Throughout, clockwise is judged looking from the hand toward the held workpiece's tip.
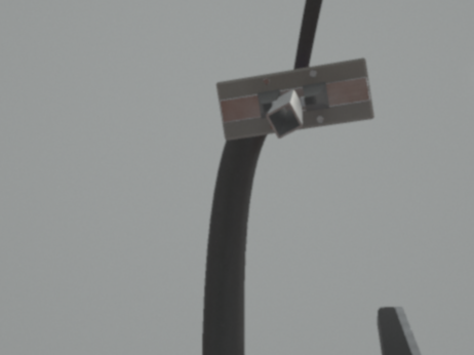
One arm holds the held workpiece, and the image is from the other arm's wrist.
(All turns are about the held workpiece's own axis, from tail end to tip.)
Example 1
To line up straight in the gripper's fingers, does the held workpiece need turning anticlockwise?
Yes

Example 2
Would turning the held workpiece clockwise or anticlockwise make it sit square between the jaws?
Anticlockwise

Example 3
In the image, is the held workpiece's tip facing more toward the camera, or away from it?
Toward
